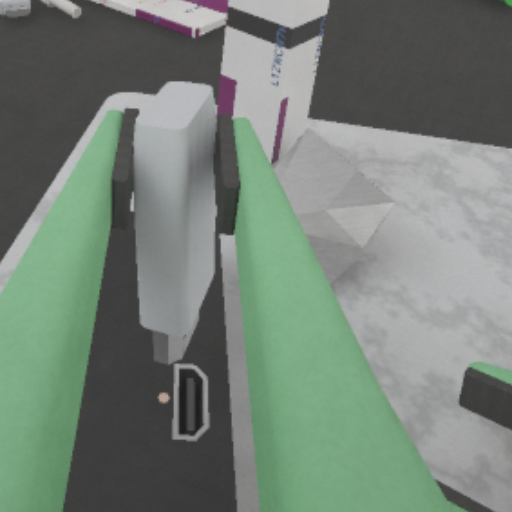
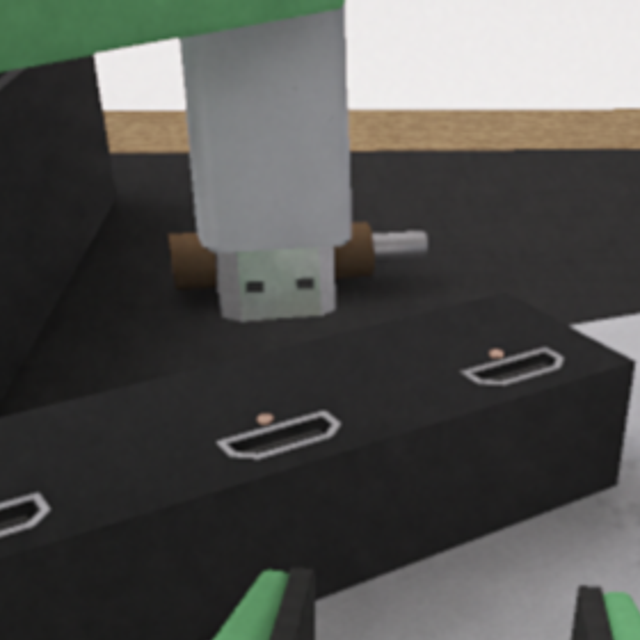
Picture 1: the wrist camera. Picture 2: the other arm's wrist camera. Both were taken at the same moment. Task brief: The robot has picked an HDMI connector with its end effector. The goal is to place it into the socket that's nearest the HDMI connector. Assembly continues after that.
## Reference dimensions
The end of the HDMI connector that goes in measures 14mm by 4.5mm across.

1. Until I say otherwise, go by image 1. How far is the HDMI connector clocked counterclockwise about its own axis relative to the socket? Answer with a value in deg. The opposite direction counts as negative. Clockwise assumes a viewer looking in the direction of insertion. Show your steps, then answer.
Across its tip, its midline runs from (167, 332) to (191, 338)
Matched to the socket, that would run from (166, 335) to (191, 335)
So it's rolled about 18° clockwise
So: -18
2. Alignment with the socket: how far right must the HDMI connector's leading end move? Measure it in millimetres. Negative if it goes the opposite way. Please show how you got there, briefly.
Tip at (179, 335), socket at (190, 400)
Gap along the axis ≈ 15.2 mm
Pushed straight in, it lands at (174, 389)
Its miss has a component of 17.4 px left
Scale that way ≈ 5.2 px/mm
Offset = 17.4 / 5.2 = 3.3 mm
So: +3.3
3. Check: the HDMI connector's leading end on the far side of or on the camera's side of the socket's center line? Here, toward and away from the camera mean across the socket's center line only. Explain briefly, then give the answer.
Image 1: tip at (179, 335), socket at (190, 400)
Image 2: tip at (279, 314), socket at (283, 436)
Let g be the gap along the axis, d the offset away from image 1's camera, and s the offset to the right in image 1
s ≈ -3.4 mm
In image 1 it looks 10.4 mm out along the axis: 0.59 g + 0.81 d + 0.02 s = 10.4
In image 2 it looks 15.2 mm out along the axis: 0.88 g + 0.18 d - 0.45 s = 15.2
Solving: g = 15.1 mm, d = 1.9 mm
So: far side
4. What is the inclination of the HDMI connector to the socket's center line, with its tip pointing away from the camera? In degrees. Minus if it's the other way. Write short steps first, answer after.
Tip at (179, 335)
30 mm back along its center line: (177, 199)
If it were straight, that would be at (190, 204)
The difference has a component of 4.4 px away from the camera
At about 3.87 px/mm, that's 4.4 / 3.87 = 1.1 mm
Its upper end leans asin(1.1 / 30) = 2° that way, so its tip points towards the camera
So: -2
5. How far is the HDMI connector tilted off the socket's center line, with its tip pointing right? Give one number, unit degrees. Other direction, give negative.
+4
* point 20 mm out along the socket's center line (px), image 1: (198, 327)
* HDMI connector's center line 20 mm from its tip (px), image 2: (268, 143)
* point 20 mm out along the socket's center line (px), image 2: (273, 288)
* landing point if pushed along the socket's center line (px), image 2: (286, 422)
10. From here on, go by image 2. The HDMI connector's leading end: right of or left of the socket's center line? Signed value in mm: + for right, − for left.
+0.5
